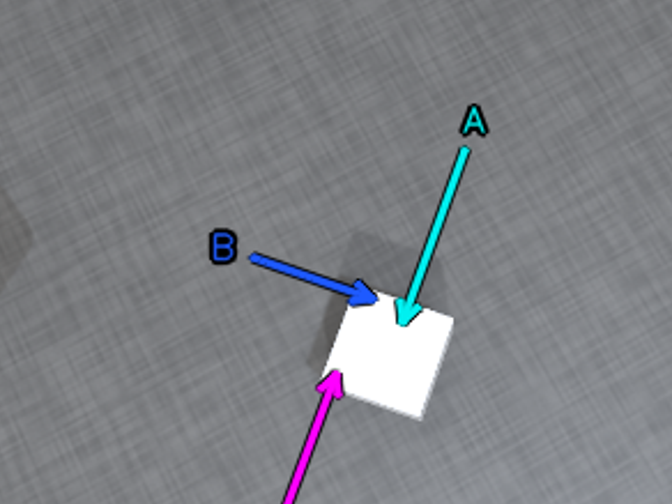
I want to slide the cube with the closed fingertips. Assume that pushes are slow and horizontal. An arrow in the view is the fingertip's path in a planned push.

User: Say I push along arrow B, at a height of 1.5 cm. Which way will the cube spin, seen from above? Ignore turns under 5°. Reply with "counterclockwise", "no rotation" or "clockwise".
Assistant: clockwise
